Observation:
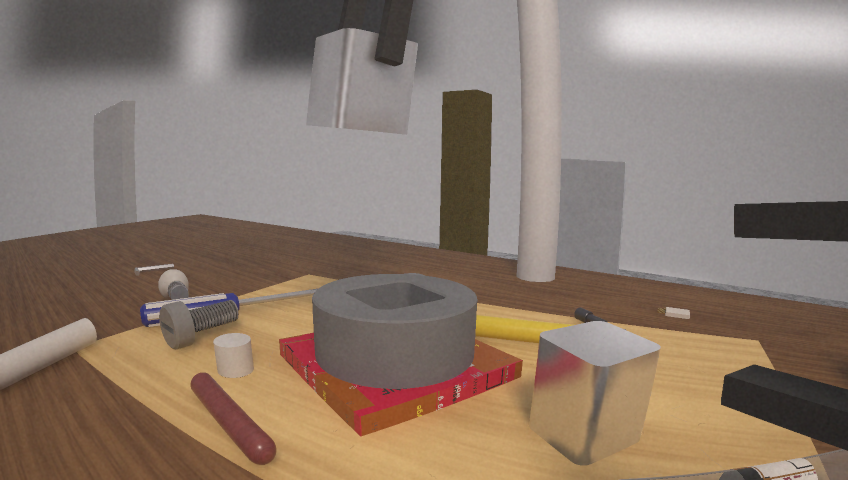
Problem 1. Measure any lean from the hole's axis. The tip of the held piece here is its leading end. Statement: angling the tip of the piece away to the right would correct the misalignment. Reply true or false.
true
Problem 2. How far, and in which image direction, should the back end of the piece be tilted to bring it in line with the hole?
5° to the left
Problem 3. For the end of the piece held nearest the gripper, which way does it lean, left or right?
right
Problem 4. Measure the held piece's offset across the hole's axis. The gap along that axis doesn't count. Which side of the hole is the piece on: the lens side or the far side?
the lens side
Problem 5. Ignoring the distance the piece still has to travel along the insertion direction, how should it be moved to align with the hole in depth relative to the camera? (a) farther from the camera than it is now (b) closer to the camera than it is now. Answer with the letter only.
a
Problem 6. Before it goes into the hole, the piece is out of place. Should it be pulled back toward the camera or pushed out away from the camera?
Pushed out
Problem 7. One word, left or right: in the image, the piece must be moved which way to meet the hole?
right
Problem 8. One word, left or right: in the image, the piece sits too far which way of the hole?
left
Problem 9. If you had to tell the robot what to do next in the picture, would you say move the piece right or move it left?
I'd say move it right.
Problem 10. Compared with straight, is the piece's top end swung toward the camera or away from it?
The top end is swung toward the camera.
